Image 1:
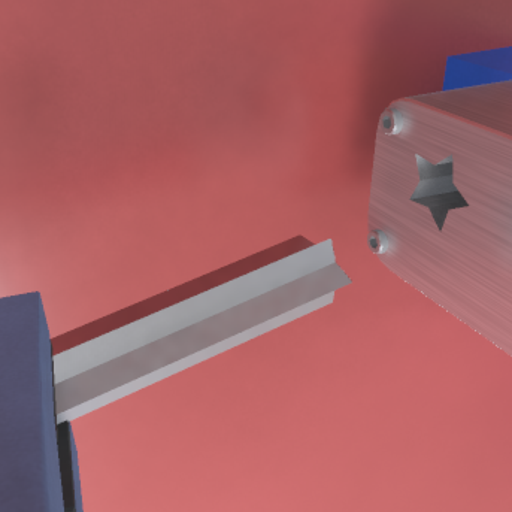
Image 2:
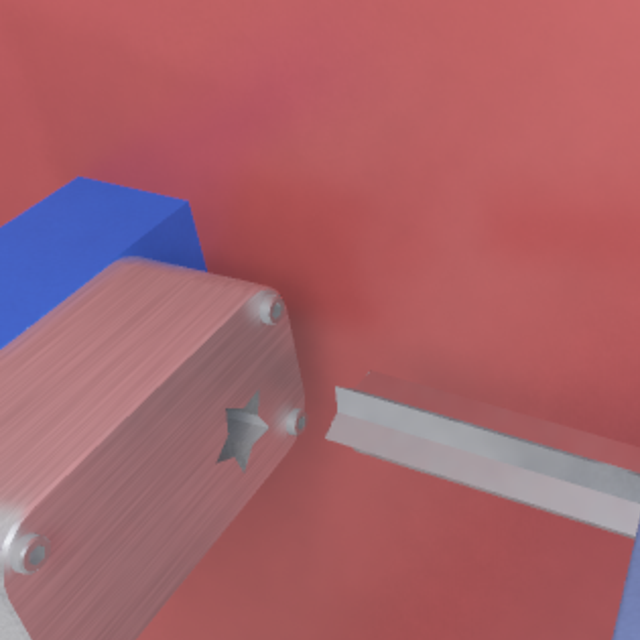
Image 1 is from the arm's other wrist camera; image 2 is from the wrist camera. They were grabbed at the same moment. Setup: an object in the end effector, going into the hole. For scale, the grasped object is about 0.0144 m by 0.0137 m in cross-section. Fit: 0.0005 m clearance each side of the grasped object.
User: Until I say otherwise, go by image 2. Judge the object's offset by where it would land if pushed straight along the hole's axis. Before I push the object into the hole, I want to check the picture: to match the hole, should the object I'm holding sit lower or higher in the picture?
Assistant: lower
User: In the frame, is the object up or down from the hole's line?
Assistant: It's up from the line in the frame.
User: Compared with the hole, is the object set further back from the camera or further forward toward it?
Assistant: Further forward
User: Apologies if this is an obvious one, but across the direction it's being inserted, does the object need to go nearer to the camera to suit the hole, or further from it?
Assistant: further
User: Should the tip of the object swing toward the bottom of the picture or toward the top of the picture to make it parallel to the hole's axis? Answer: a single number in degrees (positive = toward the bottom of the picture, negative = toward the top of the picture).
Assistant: 3
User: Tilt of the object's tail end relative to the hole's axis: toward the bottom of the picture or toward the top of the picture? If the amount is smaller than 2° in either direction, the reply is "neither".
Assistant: down
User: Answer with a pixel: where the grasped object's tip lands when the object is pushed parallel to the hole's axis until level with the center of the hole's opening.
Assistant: (229, 381)
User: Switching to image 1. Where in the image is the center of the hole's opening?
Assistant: (436, 189)
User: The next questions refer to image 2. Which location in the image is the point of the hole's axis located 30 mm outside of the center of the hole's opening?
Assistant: (401, 470)
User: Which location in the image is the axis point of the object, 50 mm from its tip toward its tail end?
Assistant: (615, 490)
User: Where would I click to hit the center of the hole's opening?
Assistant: (243, 432)
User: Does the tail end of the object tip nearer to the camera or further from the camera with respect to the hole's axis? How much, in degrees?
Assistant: nearer, 11°
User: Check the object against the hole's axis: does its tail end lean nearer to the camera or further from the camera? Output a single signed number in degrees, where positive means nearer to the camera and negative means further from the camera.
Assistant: 11
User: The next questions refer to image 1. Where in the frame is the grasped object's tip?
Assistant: (324, 265)
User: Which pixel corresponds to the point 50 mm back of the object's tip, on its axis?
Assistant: (96, 364)
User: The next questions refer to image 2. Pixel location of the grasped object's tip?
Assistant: (352, 410)
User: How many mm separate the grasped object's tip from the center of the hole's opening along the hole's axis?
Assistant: 22.3 mm
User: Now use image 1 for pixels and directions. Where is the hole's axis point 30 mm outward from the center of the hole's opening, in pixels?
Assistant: (291, 216)
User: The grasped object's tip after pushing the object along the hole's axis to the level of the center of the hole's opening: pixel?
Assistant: (428, 244)
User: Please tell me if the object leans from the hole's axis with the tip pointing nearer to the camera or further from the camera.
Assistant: further
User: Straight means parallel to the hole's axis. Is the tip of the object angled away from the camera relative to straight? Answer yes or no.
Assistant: yes
